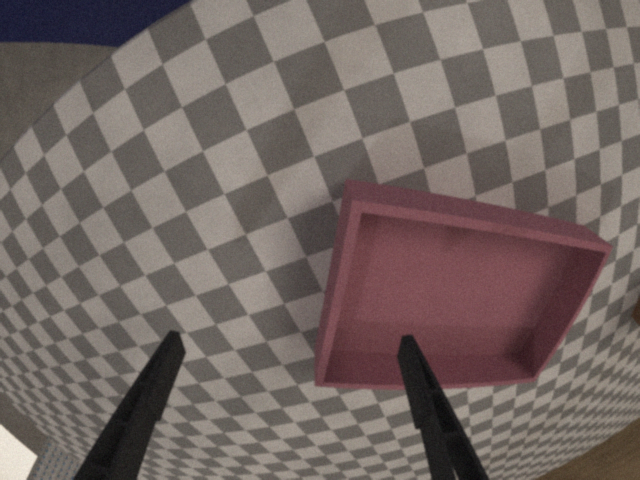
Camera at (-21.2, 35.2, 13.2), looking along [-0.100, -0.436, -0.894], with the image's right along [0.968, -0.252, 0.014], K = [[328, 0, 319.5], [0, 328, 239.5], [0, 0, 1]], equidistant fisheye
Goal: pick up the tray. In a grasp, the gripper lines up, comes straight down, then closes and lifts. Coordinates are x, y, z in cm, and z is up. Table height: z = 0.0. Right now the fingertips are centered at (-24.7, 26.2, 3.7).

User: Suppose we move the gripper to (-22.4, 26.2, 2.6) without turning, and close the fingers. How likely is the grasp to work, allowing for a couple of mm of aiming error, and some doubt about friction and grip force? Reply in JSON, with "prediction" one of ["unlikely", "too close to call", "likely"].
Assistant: {"prediction": "too close to call"}
